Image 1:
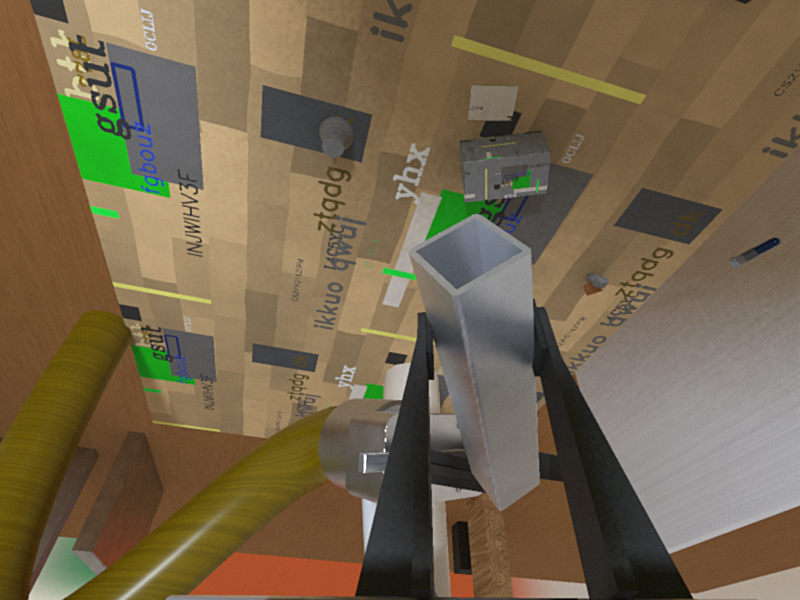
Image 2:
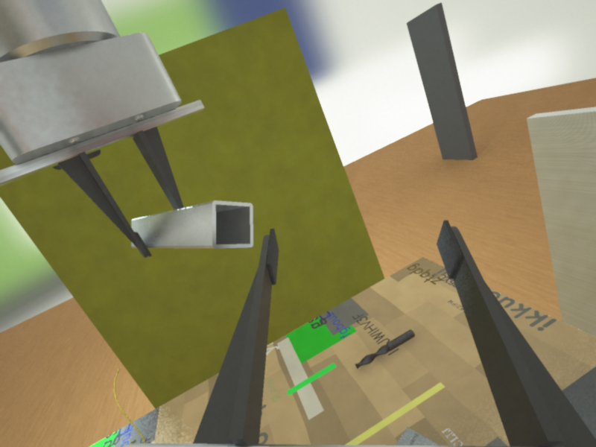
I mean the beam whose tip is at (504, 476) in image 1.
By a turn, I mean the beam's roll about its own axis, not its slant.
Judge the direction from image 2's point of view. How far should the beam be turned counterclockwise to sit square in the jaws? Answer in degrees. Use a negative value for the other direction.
30
